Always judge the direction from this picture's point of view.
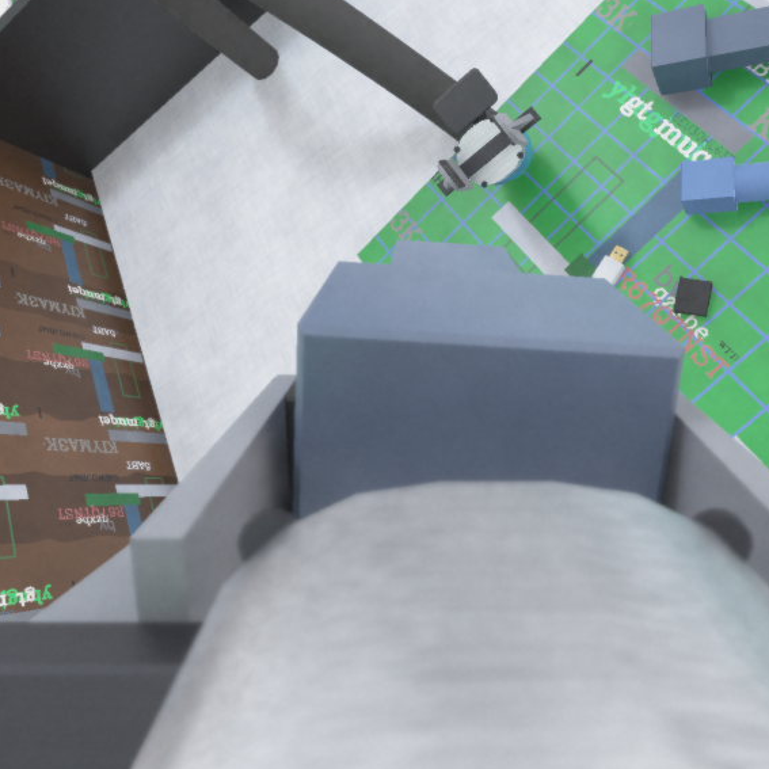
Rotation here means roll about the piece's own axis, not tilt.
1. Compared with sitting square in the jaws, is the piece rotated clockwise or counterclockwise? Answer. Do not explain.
clockwise
